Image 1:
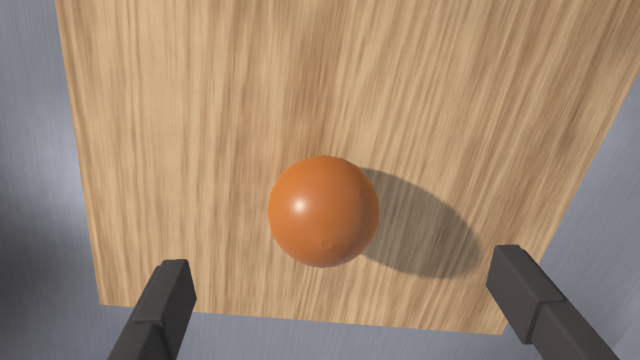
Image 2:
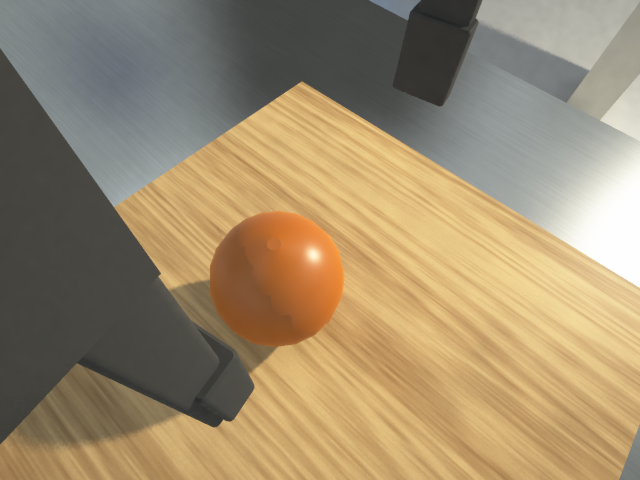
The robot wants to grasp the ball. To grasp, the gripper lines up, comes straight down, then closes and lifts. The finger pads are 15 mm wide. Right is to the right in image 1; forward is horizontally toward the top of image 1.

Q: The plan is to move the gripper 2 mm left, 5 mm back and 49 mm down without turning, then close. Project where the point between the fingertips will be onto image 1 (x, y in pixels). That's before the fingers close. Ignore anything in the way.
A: (326, 206)

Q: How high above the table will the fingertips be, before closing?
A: 63 mm

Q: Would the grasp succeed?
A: No

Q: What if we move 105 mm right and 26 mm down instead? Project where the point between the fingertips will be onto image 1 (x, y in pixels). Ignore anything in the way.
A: (596, 220)

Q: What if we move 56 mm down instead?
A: (330, 190)
